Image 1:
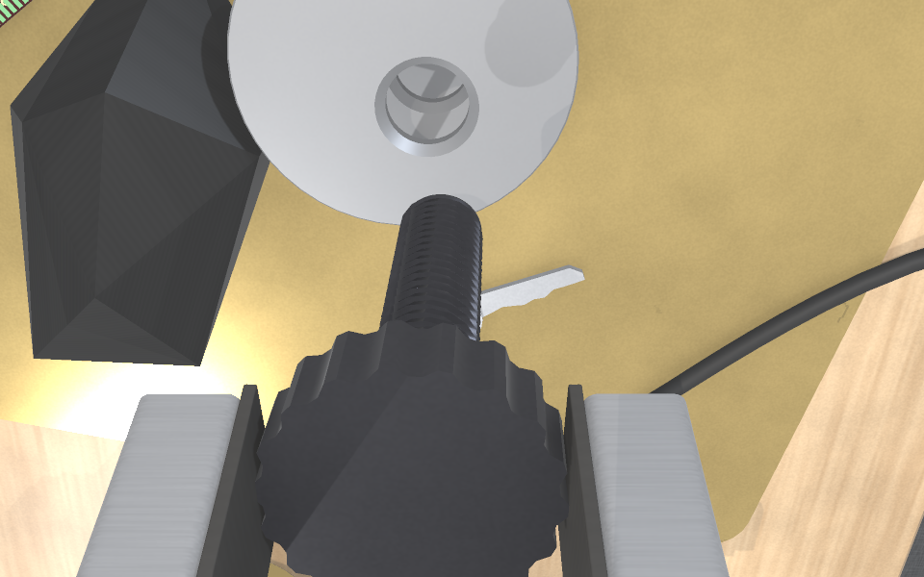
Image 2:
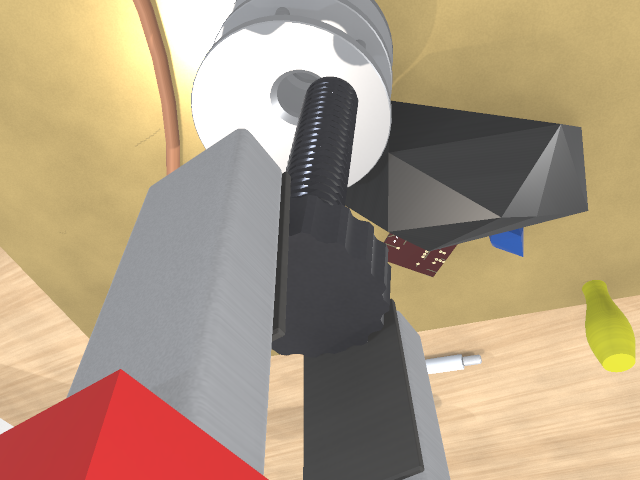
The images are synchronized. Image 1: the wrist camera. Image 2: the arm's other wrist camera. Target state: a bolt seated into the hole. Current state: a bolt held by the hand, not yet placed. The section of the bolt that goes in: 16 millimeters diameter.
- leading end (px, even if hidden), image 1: (441, 230)
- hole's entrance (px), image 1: (426, 108)
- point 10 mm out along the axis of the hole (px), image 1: (424, 126)
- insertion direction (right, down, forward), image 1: [0.01, -0.50, 0.86]
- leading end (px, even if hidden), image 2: (331, 99)
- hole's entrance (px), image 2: (301, 99)
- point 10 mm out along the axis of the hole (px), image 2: (297, 114)
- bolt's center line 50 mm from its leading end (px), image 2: (309, 212)
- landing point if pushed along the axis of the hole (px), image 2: (337, 66)
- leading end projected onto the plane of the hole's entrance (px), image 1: (444, 184)
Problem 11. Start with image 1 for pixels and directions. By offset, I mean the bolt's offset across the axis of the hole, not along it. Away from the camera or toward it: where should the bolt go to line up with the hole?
Toward it
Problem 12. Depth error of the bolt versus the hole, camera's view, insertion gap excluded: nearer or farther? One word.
farther
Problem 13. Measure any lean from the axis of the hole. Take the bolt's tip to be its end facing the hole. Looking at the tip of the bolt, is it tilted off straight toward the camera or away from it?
Away
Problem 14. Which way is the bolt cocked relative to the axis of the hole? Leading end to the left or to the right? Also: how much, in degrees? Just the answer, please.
right, 1 degree
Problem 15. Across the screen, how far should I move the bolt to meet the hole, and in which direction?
4.9 mm to the left
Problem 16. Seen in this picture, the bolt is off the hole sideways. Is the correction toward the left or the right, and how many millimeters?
Toward the left, 4.9 mm
